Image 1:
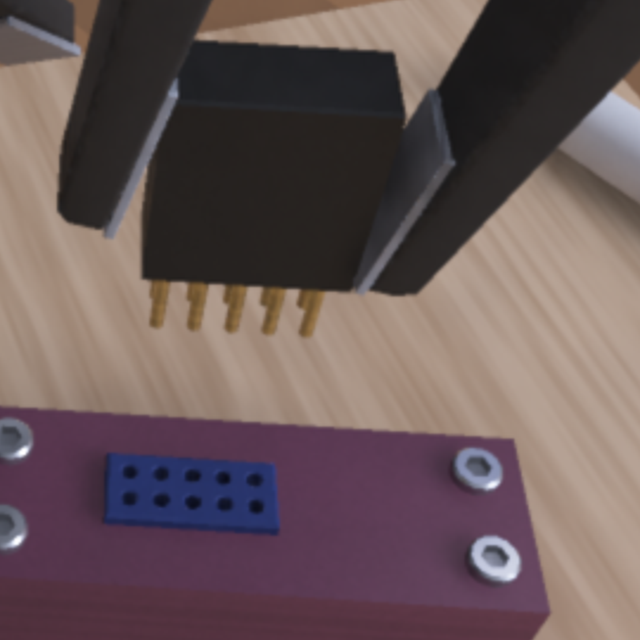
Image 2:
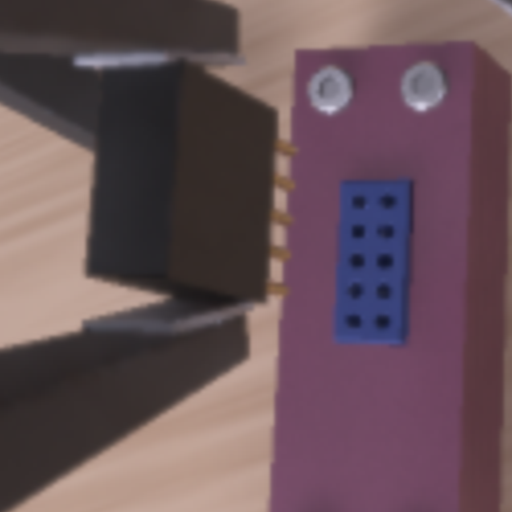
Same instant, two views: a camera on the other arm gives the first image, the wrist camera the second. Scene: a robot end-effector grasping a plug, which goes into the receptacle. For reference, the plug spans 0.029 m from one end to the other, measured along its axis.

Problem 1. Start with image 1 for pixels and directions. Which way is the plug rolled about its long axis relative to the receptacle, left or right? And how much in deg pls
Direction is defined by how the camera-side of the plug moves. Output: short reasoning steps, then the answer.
Across its leading end, its midline runs from (149, 308) to (311, 318)
Matched to the receptacle, that would run from (149, 308) to (311, 318)
So it's rolled about 0°
=> 0°
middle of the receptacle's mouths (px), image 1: (191, 488)
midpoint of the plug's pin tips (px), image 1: (230, 313)
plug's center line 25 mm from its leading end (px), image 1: (275, 111)
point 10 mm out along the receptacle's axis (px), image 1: (203, 435)
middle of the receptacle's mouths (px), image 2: (370, 259)
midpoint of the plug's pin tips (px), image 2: (270, 220)
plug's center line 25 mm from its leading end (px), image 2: (153, 174)
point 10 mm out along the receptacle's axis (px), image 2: (340, 247)
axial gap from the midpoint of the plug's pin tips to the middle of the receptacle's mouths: 29.7 mm
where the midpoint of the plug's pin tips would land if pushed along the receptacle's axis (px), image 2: (371, 259)
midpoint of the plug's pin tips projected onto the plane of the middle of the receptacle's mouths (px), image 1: (191, 487)
